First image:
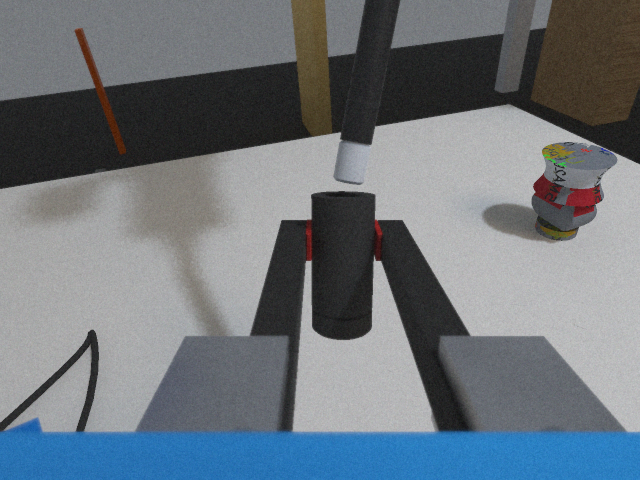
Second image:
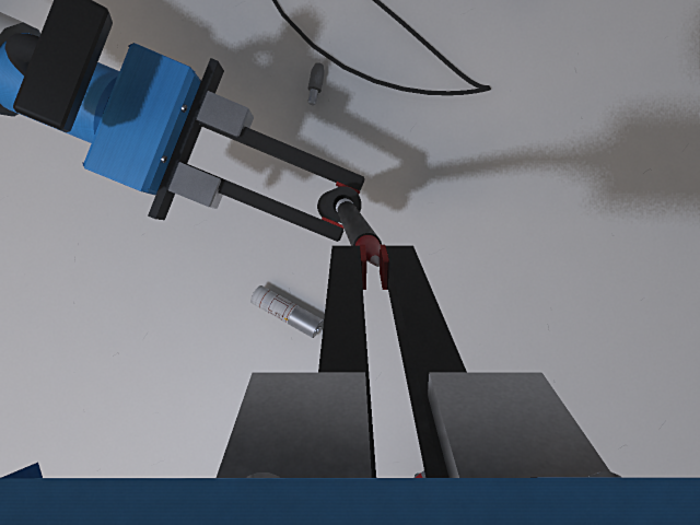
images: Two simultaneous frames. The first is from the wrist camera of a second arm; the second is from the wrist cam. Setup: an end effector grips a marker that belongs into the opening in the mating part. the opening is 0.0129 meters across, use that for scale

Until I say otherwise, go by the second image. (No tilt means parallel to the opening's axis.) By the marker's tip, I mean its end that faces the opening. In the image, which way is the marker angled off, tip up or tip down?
Tip up
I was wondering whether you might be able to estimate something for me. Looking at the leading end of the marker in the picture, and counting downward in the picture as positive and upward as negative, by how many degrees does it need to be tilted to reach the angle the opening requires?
+9°
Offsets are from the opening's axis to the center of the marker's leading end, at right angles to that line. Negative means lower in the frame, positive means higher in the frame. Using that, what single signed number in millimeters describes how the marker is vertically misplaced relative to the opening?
-1.9 mm
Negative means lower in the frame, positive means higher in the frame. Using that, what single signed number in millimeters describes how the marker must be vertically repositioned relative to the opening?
+1.9 mm
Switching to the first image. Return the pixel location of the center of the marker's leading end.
(348, 182)
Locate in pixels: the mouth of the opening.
(343, 194)
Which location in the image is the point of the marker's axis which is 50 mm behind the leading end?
(376, 35)
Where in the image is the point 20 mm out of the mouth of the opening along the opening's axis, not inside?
(344, 138)
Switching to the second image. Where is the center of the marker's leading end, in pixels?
(344, 207)
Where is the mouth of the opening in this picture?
(343, 204)
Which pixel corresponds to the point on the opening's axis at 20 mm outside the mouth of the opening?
(349, 203)
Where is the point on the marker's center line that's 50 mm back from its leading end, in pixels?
(352, 220)
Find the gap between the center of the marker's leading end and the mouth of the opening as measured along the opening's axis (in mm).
4.5 mm
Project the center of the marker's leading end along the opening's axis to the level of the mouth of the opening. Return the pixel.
(343, 207)
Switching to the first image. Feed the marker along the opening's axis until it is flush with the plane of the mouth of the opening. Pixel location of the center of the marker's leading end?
(347, 194)
